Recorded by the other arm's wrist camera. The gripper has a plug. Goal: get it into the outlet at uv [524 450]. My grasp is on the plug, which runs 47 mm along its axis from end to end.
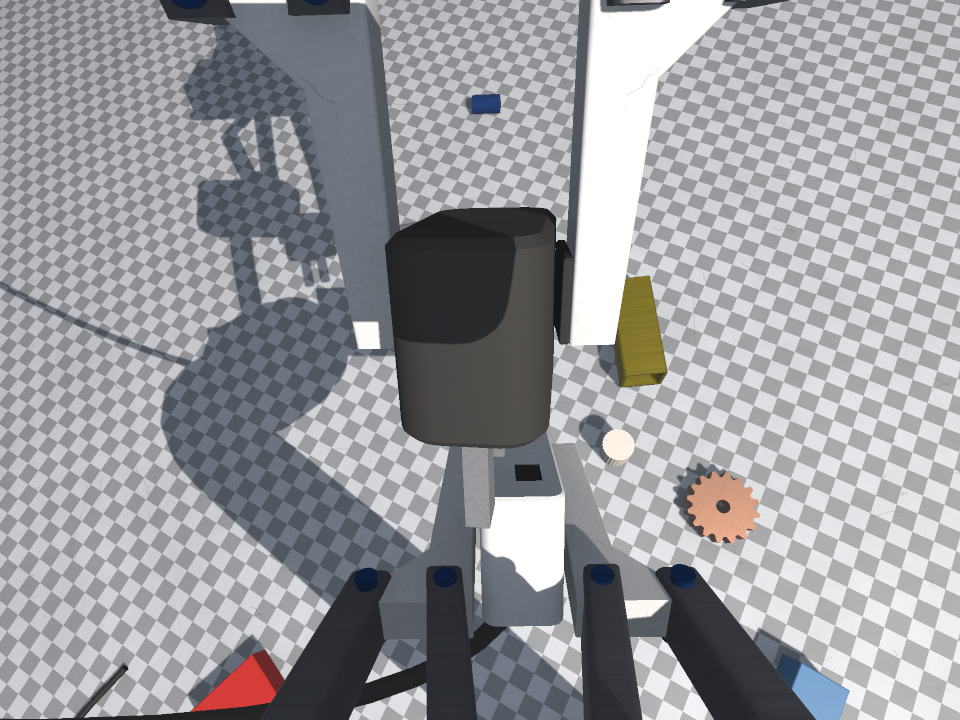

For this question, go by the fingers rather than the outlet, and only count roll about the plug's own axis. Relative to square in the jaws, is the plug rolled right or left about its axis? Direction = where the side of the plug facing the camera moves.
left

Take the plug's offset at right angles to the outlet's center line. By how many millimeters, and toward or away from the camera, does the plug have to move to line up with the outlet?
19.7 mm away from the camera.

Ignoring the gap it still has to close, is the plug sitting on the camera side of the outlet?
Yes

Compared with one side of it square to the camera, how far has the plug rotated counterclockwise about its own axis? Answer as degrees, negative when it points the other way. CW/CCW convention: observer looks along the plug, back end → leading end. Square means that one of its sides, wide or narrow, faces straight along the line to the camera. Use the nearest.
-8.6

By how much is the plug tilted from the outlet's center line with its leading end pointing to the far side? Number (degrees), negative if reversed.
7.0

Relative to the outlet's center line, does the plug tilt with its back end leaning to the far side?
no

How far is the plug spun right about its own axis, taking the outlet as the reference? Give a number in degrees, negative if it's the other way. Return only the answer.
-7.8

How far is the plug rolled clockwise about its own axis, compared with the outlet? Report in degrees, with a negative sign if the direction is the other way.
7.8

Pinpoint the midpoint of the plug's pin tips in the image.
[489, 480]

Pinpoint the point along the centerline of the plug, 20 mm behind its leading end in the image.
[486, 381]

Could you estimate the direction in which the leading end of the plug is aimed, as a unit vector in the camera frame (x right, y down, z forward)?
[0.03, 0.93, 0.36]

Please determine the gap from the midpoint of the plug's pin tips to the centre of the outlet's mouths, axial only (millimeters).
2.5 mm
